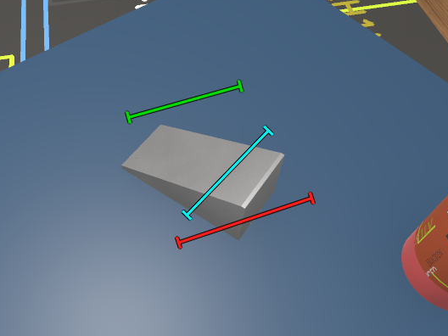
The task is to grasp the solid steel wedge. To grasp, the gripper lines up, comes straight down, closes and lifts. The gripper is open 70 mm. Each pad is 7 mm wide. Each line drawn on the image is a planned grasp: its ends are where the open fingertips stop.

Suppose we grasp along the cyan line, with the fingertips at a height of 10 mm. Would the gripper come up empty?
No.
